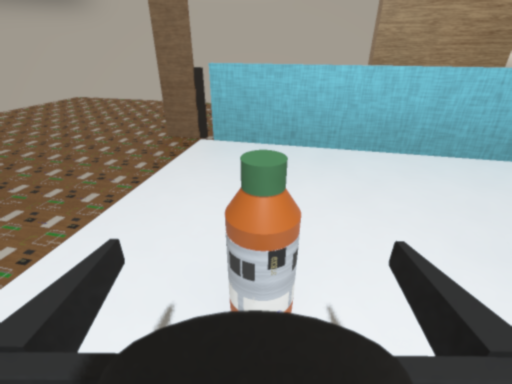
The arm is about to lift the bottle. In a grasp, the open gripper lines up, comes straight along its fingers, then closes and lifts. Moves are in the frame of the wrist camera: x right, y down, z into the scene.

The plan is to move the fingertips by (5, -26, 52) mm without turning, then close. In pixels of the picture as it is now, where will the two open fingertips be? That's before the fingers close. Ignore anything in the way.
(174, 187) and (356, 189)

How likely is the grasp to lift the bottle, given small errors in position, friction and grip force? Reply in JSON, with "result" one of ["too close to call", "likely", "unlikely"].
{"result": "unlikely"}

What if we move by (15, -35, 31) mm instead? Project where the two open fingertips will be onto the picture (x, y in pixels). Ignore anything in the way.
(180, 169) and (390, 170)

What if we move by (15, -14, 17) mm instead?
(173, 211) and (405, 213)

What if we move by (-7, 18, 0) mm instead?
(104, 294) and (372, 297)

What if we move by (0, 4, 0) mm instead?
(122, 258) and (391, 261)

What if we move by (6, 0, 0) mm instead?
(138, 250) and (407, 252)

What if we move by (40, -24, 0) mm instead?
(222, 189) and (491, 191)

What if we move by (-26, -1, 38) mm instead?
(108, 233) and (308, 235)
